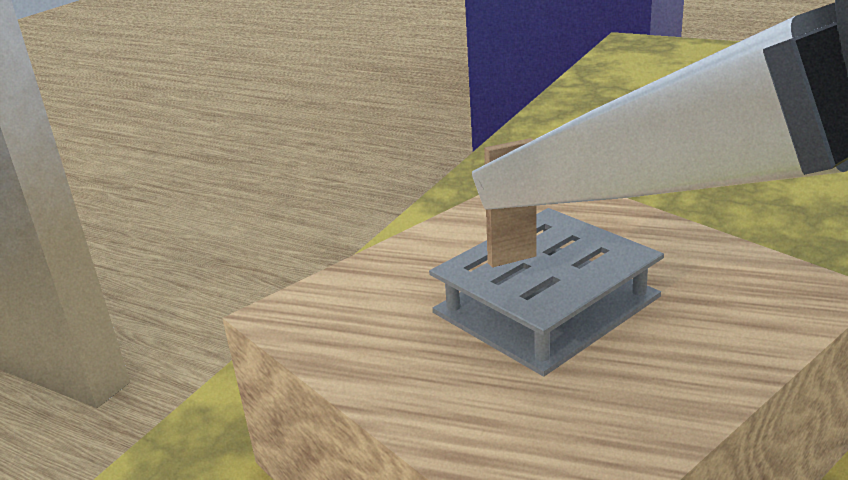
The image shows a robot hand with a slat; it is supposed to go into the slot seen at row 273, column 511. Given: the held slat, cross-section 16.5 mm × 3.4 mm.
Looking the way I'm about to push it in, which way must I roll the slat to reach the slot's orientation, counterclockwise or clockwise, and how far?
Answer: Counterclockwise, 18.4°.
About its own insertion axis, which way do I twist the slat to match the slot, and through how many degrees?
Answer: Counterclockwise, through 18.4 degrees.
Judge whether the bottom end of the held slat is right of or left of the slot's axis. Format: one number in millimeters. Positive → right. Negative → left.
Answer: 1
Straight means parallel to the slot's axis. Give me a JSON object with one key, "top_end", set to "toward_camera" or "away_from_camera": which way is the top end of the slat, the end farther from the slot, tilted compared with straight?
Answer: {"top_end": "away_from_camera"}
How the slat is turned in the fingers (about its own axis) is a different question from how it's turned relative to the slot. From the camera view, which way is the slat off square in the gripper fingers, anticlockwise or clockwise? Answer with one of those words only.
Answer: clockwise
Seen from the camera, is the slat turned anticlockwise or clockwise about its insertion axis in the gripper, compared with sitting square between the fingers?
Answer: Clockwise
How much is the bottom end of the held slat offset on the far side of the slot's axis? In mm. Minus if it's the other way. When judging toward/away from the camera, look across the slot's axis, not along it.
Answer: -9
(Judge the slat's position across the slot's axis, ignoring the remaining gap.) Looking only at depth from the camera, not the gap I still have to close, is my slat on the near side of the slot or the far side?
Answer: It's on the near side.
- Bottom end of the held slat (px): [512, 260]
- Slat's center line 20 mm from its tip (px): [511, 204]
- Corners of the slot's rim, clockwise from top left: [489, 281], [523, 262], [531, 266], [497, 285]
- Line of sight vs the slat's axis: 62.7°
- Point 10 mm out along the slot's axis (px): [510, 248]
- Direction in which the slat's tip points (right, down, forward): [0.06, 0.90, 0.43]
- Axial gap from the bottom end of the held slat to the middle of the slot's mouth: 11 mm
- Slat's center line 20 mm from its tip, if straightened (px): [510, 206]
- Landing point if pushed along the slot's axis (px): [513, 287]
